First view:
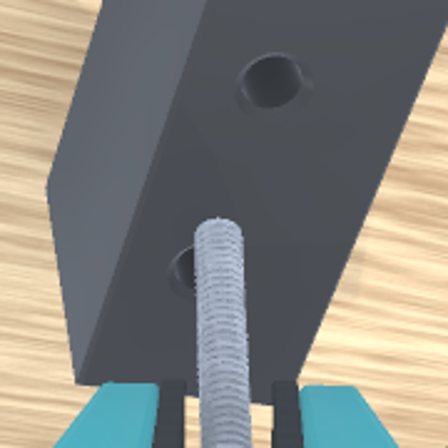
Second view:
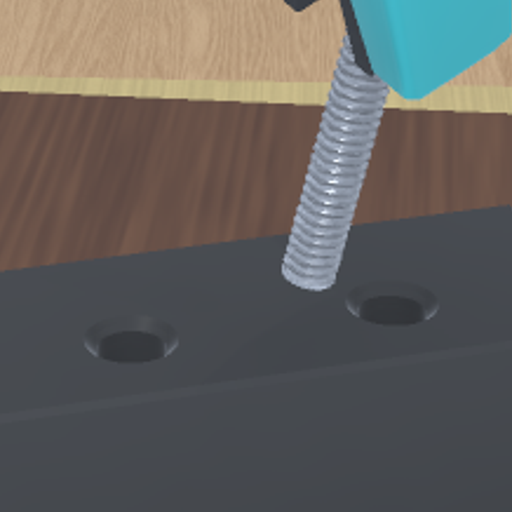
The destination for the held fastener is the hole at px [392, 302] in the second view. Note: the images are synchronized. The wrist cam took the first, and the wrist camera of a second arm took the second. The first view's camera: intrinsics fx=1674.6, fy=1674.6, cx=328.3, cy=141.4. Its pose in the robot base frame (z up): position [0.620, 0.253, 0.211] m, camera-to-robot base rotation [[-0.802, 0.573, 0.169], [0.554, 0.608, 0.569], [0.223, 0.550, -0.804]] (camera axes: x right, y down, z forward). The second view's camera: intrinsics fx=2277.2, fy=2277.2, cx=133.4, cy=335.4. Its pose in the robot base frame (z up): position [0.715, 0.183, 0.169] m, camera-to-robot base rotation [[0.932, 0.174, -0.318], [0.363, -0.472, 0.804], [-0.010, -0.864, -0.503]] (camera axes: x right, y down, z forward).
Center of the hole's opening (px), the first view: (205, 272)
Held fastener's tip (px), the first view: (218, 233)
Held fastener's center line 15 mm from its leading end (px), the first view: (222, 343)
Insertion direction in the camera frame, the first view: [-0.22, -0.55, 0.80]
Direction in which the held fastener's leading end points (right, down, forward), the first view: [-0.08, -0.68, 0.73]
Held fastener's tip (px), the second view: (307, 276)
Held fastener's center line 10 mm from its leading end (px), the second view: (334, 177)
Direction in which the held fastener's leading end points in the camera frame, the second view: [-0.19, 0.83, 0.53]
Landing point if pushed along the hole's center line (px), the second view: (305, 327)
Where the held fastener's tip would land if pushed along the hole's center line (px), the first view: (210, 204)
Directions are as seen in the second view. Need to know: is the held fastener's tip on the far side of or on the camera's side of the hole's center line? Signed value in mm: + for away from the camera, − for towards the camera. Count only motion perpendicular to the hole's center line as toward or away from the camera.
-5.2
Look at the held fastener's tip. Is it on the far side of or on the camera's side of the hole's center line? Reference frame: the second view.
Camera's side
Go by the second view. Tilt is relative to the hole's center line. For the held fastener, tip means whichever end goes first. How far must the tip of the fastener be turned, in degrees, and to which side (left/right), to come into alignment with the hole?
12 degrees, right
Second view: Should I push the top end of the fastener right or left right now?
Left
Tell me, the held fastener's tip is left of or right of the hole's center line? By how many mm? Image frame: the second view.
7.6 mm left
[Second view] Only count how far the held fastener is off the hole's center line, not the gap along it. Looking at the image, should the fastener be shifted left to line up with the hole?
No
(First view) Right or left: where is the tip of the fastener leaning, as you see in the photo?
right
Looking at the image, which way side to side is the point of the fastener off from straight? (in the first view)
Right
